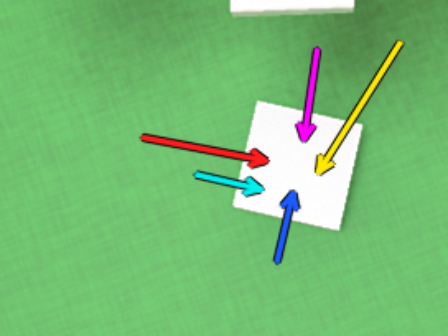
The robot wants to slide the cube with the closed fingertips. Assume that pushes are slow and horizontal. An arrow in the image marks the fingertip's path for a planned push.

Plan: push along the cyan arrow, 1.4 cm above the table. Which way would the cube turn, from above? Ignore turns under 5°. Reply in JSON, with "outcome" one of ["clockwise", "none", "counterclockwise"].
{"outcome": "counterclockwise"}

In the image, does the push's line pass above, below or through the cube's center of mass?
Below it

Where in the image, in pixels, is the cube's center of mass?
[298, 169]

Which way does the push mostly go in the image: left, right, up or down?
right

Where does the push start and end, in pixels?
From [197, 174] to [260, 189]
